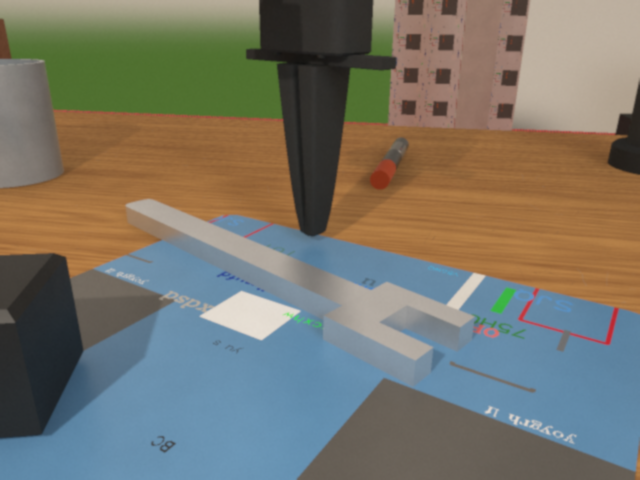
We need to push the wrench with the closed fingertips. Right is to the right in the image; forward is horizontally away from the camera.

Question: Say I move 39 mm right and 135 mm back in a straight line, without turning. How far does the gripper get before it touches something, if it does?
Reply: About 76 mm
